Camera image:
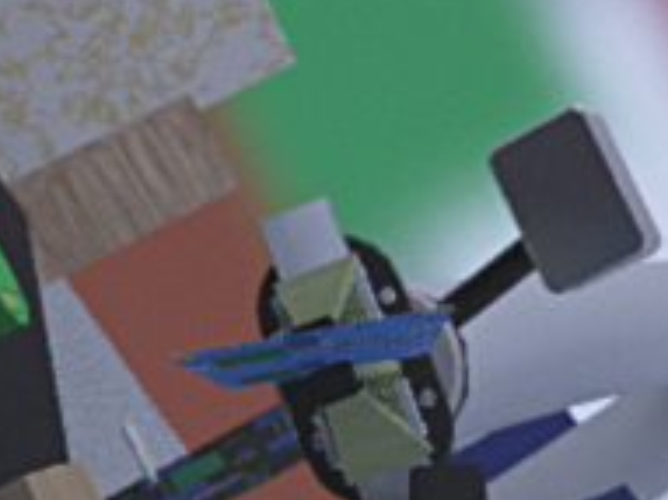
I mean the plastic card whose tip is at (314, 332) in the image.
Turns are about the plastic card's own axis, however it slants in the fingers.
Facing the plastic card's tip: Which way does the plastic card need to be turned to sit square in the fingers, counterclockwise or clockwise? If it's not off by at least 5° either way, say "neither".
counterclockwise

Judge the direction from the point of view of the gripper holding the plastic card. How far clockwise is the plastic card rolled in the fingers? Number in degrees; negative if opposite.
-11

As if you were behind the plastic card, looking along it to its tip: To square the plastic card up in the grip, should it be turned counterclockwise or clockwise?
clockwise
